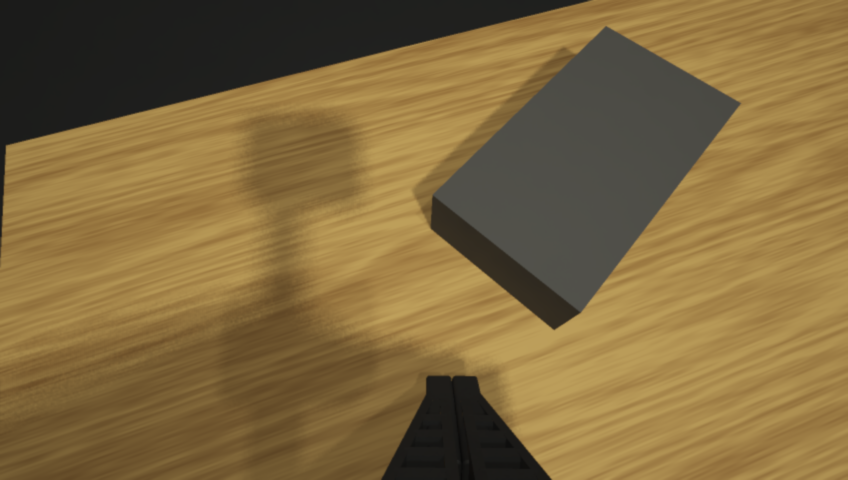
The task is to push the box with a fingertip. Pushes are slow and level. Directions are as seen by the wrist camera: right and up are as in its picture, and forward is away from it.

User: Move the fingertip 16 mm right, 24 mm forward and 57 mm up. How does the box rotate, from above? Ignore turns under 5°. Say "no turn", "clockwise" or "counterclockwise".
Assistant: clockwise

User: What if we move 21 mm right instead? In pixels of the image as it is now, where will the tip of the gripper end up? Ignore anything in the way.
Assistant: (517, 387)

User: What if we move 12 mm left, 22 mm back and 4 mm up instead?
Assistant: (413, 402)

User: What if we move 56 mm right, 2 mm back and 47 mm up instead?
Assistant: (631, 240)
